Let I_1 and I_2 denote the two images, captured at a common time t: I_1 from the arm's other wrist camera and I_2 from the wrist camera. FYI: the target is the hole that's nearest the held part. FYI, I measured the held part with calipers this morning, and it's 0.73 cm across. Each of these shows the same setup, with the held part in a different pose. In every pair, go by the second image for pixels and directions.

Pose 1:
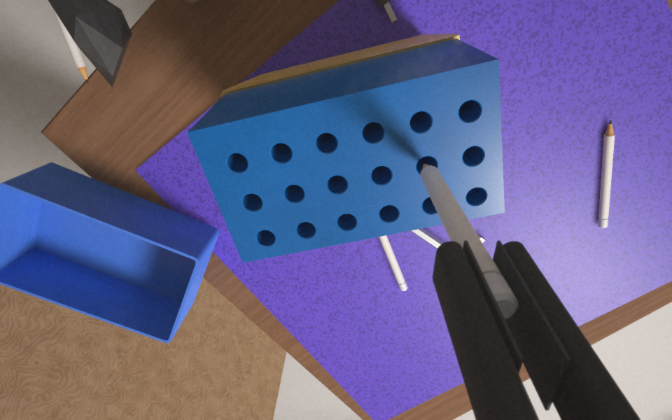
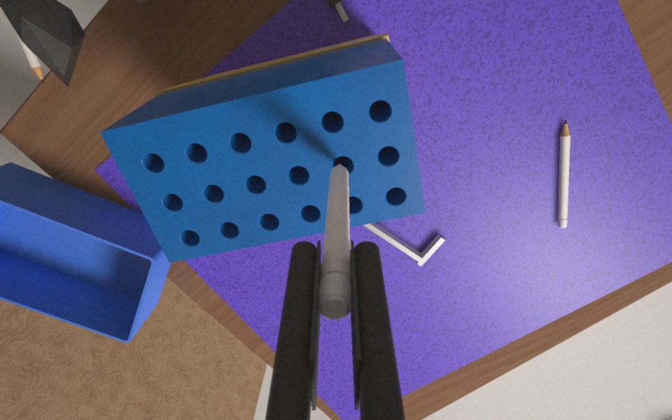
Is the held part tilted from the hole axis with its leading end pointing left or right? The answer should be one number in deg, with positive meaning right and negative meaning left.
1
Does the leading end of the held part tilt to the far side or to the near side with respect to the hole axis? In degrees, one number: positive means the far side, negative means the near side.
4
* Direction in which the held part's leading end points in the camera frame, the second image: [0.02, -0.43, 0.90]
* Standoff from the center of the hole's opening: 0.0 cm

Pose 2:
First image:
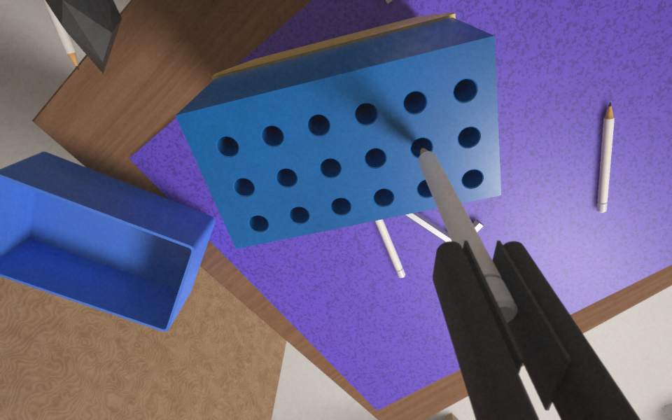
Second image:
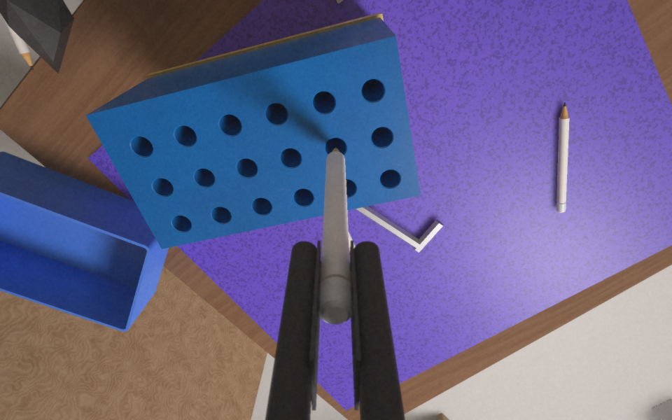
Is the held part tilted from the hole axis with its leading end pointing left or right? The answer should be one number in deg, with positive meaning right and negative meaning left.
0
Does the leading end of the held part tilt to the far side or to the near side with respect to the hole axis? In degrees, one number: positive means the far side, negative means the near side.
0
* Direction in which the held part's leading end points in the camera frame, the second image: [0.00, -0.51, 0.86]
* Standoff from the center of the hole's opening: 0.0 cm

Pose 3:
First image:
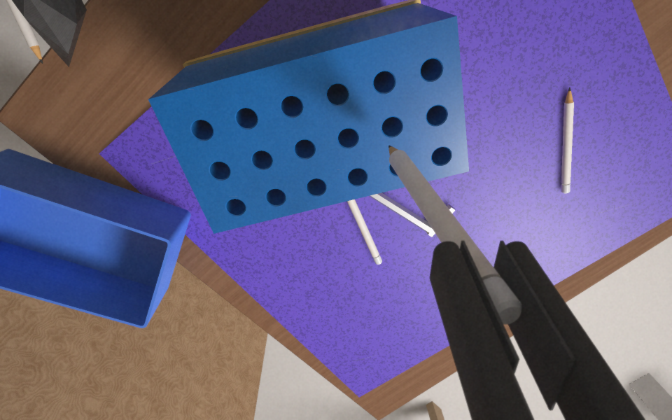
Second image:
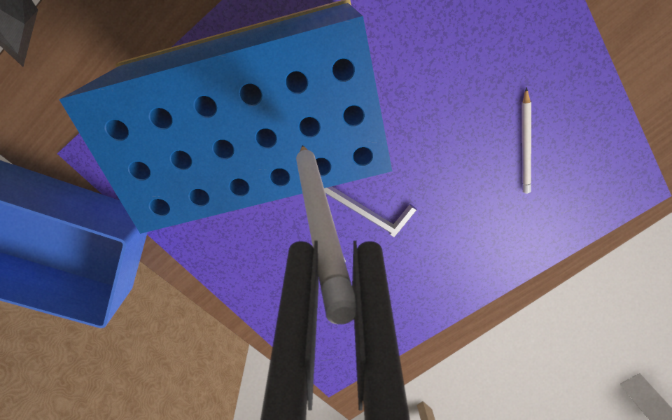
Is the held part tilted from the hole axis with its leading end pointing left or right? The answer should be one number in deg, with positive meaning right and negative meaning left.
-5
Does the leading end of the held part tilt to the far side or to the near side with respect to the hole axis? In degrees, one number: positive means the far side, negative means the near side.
0
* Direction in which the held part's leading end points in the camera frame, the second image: [-0.16, -0.51, 0.84]
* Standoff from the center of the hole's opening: 1.2 cm

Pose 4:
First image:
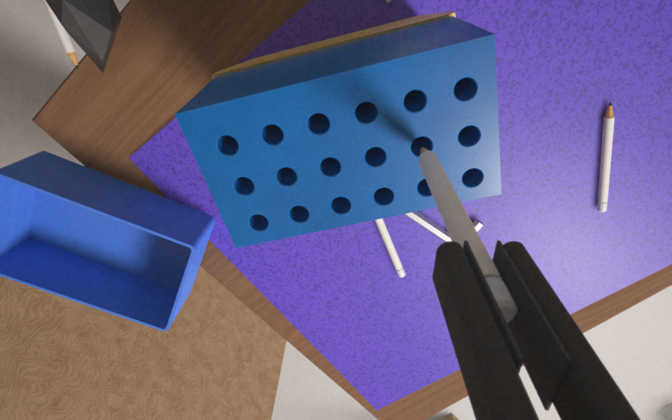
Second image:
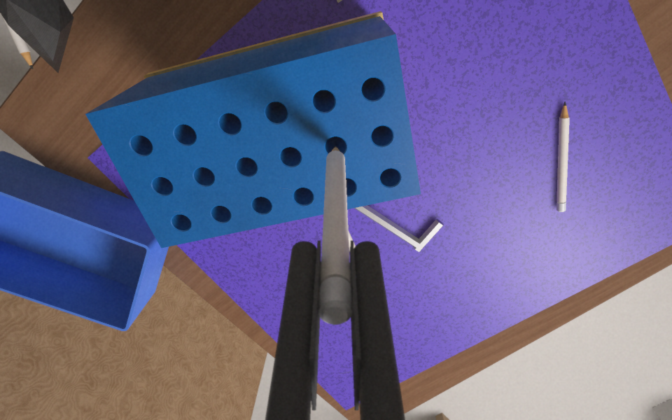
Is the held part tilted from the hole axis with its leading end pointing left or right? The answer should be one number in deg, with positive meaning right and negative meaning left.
0
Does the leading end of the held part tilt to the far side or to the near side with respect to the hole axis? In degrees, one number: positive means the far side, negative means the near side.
0
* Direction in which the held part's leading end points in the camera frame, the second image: [0.00, -0.51, 0.86]
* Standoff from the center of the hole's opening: 0.0 cm
